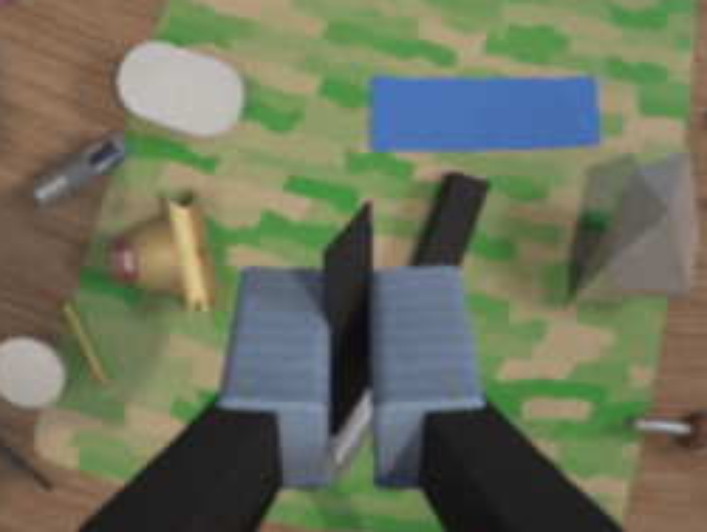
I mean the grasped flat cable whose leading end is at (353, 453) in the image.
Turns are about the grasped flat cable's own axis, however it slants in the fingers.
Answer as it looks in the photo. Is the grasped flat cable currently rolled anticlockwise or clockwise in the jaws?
clockwise
